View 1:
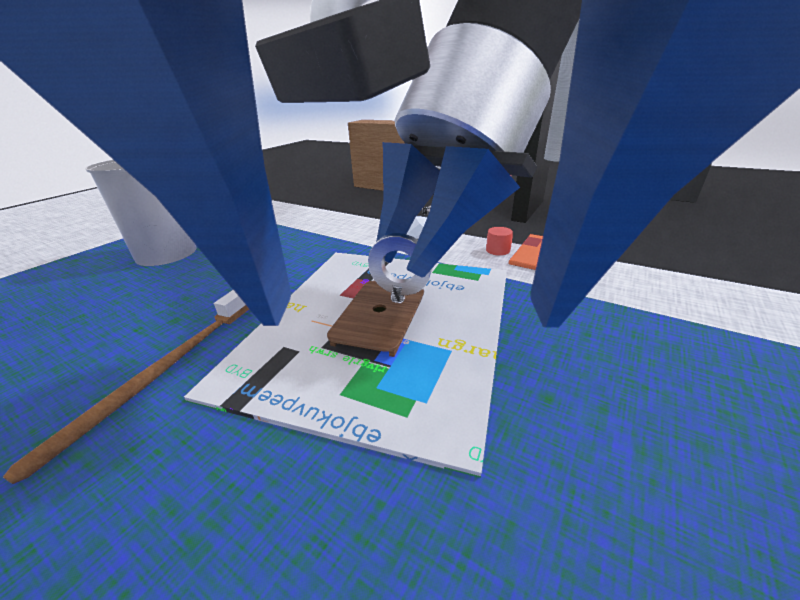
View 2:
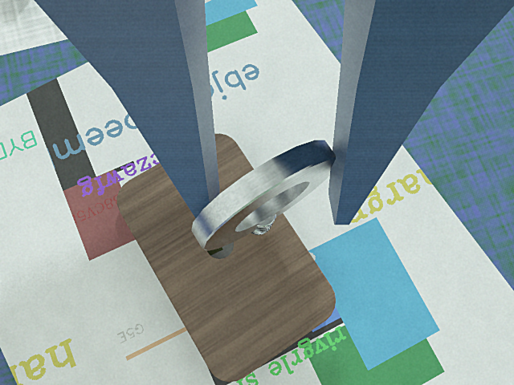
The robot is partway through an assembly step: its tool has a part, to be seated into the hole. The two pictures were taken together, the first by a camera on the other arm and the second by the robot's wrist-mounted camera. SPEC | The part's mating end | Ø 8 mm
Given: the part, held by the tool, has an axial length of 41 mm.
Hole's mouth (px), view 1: [379, 308]
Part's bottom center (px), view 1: [397, 299]
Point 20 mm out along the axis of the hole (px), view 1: [377, 279]
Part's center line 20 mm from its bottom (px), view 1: [399, 269]
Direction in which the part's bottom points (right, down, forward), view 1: [-0.06, 0.83, 0.55]
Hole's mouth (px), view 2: [219, 244]
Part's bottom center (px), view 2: [257, 221]
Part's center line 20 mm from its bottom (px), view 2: [265, 201]
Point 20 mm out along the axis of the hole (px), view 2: [213, 235]
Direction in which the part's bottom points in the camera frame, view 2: [-0.11, 0.30, 0.95]
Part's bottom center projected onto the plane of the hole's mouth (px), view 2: [257, 227]
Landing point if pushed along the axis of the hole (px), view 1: [398, 312]
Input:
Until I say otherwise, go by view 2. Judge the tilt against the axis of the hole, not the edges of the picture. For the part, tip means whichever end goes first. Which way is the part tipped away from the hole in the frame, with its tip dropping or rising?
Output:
dropping
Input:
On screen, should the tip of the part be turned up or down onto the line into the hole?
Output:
up
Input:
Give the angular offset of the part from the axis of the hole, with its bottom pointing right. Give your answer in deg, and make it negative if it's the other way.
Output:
-4
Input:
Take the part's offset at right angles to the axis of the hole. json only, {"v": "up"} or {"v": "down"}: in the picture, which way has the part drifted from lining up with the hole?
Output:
{"v": "up"}
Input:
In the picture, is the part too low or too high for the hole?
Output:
It's too high in the picture.
